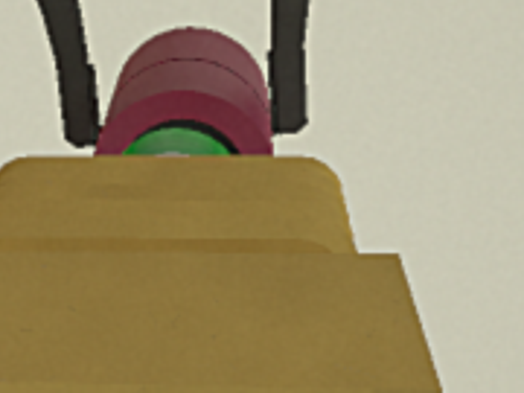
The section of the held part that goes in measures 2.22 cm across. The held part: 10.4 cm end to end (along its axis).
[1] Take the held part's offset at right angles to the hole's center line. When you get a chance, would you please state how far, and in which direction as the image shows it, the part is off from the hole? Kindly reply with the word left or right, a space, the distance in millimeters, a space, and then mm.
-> left 0.9 mm
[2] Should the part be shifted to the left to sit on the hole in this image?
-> No
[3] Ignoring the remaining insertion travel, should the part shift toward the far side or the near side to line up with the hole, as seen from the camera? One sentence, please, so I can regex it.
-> It should shift toward the far side.
